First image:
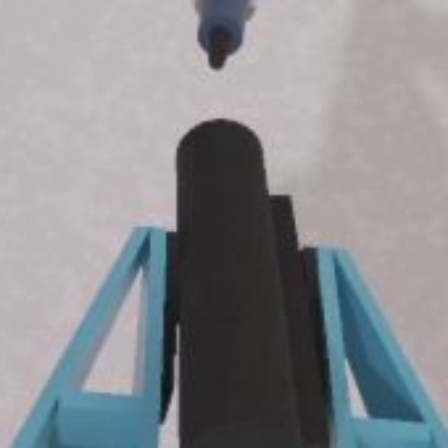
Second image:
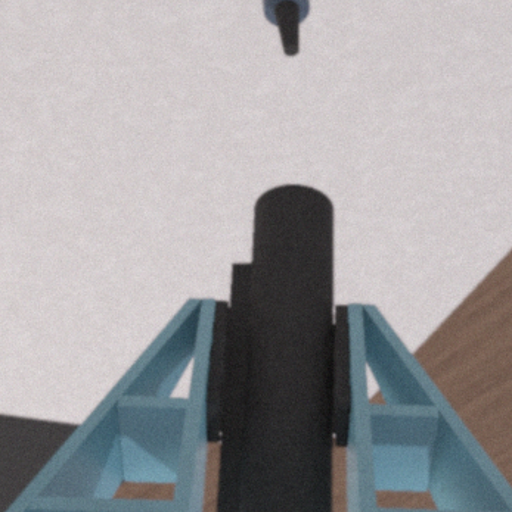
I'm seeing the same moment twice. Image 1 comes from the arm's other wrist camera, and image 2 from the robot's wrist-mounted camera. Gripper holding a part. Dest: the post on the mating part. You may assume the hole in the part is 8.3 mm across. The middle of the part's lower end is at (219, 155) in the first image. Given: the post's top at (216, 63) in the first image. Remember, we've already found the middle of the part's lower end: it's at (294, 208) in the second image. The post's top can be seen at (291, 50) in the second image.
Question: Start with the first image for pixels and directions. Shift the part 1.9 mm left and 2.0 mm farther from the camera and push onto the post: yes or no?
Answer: No. Swing the part's back end 5.9 deg left, pivoting on its leading end. Then make that move, and push it straight on.
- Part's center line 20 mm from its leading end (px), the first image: (227, 261)
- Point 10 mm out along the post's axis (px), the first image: (211, 98)
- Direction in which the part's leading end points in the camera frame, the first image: [-0.05, -0.42, 0.90]
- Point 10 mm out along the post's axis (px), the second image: (297, 102)
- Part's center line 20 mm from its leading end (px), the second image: (290, 336)
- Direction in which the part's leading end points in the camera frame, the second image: [0.03, -0.85, 0.53]
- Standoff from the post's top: 26.9 mm
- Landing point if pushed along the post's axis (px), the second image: (279, 62)
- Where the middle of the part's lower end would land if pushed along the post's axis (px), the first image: (231, 52)

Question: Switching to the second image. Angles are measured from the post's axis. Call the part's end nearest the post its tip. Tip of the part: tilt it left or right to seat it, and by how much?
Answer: Left by 5.8°

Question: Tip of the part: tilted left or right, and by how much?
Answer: Right by 5.8°
